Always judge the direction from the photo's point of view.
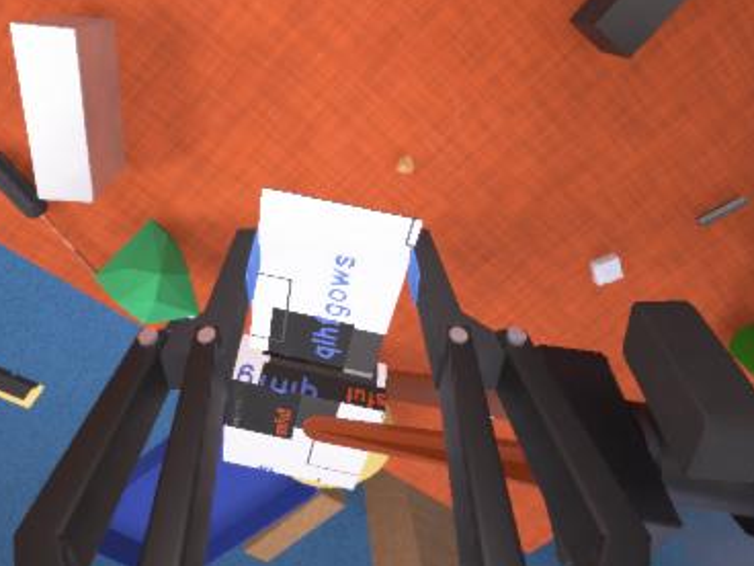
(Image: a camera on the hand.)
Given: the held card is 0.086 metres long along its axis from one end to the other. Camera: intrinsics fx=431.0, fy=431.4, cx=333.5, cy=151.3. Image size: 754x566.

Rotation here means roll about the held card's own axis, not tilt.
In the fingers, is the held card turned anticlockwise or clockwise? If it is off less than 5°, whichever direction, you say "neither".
clockwise
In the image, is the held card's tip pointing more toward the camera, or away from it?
away
